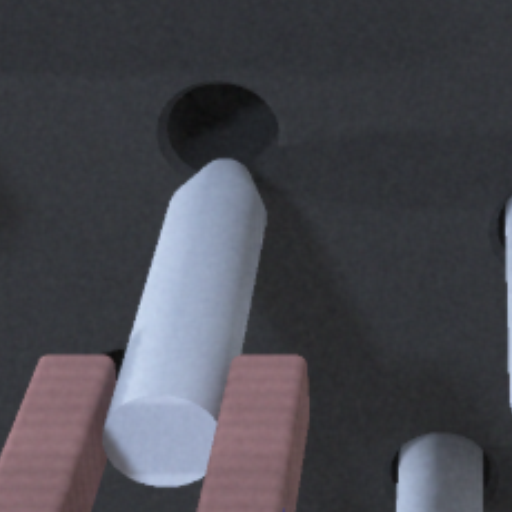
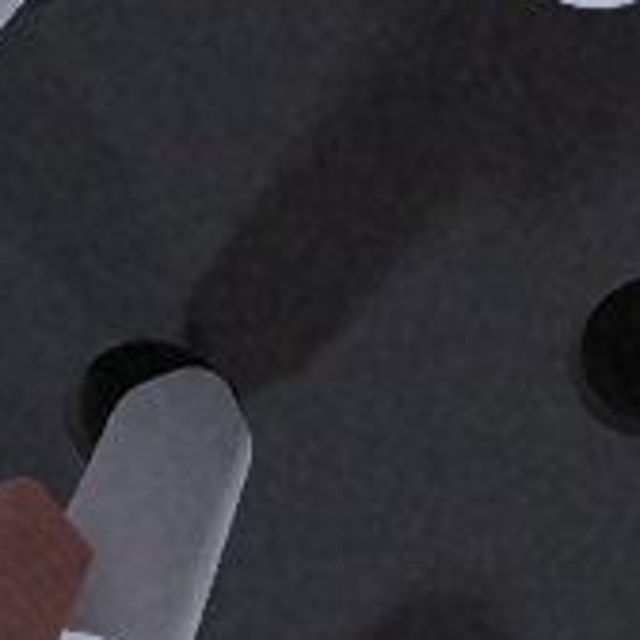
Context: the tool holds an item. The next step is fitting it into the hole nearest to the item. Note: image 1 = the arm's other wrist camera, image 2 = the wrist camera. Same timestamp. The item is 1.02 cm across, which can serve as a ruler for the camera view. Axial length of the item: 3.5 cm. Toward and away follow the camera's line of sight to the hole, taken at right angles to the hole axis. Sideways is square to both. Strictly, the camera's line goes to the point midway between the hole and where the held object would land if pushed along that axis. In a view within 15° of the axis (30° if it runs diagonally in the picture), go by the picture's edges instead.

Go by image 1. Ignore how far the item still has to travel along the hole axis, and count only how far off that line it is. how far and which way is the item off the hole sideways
2 mm right
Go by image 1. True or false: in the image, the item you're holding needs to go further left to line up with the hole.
True
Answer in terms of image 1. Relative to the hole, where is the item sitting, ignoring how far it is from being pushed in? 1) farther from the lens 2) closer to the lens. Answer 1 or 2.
1
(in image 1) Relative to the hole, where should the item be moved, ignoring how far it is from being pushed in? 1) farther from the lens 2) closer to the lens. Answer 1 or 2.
2
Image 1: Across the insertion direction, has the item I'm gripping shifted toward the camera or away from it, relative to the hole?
It has shifted away from the camera.
